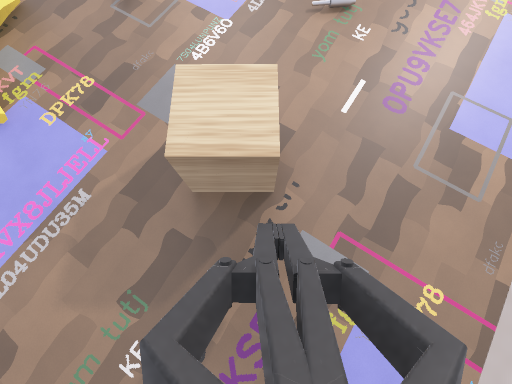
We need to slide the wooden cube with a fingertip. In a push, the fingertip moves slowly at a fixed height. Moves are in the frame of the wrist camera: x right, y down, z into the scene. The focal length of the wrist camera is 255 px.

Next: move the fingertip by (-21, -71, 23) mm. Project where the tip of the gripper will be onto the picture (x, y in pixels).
(243, 123)

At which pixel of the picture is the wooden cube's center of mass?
(230, 135)

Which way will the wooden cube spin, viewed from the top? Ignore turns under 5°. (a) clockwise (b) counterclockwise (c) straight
b

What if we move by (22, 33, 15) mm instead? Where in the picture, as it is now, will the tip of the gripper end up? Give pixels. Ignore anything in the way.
(308, 280)

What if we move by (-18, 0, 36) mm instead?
(247, 225)
